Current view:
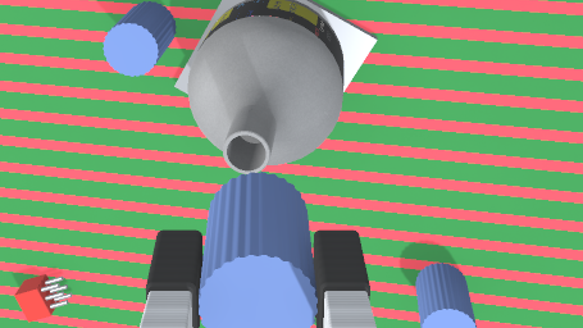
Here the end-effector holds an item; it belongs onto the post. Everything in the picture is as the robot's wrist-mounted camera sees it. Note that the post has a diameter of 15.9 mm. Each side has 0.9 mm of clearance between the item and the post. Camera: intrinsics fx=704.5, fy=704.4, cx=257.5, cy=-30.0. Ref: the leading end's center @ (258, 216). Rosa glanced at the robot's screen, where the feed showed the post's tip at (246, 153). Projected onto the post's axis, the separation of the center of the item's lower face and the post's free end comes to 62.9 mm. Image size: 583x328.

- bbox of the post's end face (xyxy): [222, 131, 270, 174]
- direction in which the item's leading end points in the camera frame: [0.00, -0.25, 0.97]
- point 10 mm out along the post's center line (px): (241, 169)
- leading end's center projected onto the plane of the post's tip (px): (284, 100)
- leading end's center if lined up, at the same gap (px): (208, 282)

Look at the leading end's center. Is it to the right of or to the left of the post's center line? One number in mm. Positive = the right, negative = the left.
7.5

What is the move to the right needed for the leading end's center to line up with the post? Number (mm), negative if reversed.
-7.5

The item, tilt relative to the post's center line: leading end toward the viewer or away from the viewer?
away

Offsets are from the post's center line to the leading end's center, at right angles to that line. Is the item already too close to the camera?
Yes

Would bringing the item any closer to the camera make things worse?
Yes

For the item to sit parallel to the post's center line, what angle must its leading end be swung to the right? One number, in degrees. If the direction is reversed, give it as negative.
7.4

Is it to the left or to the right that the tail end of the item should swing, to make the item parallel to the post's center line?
left
